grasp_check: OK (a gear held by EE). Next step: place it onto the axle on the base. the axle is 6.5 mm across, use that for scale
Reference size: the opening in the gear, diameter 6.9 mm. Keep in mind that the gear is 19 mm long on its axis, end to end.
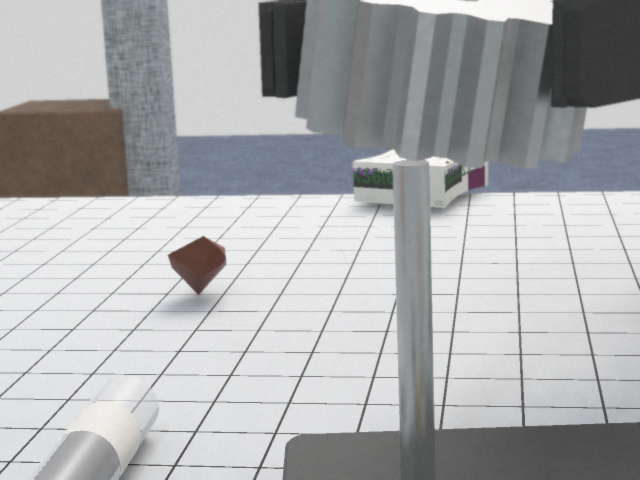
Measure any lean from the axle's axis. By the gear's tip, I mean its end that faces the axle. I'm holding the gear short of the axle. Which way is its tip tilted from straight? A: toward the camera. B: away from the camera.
B
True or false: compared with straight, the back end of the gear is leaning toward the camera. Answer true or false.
true
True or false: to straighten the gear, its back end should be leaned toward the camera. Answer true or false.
false
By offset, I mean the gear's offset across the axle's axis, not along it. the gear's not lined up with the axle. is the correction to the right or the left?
to the left
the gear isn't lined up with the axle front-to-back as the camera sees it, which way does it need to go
back, away from the camera
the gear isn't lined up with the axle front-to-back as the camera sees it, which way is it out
forward, toward the camera
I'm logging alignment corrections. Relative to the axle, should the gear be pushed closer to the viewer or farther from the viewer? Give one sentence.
It should be pushed farther from the viewer.
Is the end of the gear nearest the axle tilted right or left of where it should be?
left
